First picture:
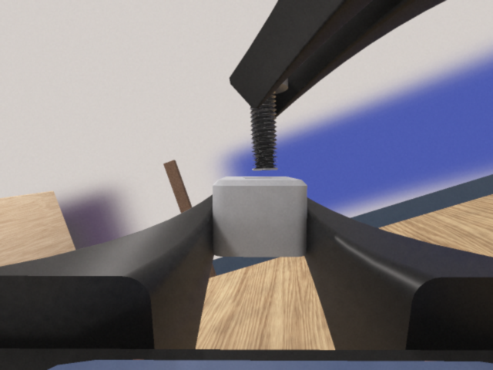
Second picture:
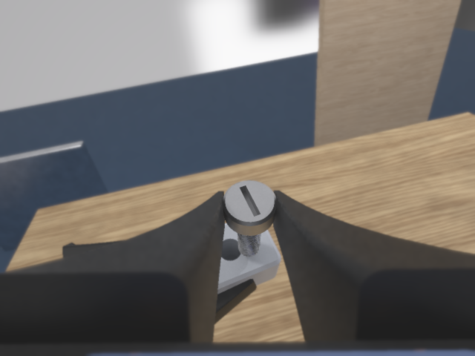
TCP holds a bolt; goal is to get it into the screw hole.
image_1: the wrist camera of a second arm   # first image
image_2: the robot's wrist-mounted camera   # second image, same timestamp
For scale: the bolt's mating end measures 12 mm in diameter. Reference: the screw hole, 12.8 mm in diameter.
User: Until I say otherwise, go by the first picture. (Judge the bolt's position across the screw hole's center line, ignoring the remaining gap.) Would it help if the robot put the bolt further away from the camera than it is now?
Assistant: No

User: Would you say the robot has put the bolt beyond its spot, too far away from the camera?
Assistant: Yes

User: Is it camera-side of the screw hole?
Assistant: No.

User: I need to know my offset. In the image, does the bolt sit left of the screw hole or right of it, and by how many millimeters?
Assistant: Right of it, 3.2 mm

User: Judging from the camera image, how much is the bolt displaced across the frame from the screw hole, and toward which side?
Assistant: 3.2 mm toward the right

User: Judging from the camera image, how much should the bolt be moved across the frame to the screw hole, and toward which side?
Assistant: 3.2 mm toward the left

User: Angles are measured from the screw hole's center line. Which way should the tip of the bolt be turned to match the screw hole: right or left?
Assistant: Left

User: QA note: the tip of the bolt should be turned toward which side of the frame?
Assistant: Left
